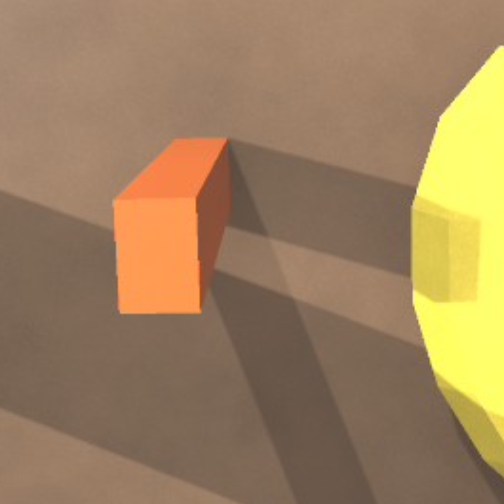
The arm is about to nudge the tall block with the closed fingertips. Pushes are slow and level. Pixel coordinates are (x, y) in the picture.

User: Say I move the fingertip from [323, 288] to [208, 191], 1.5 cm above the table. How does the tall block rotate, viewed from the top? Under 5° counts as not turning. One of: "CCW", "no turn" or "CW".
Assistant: CW
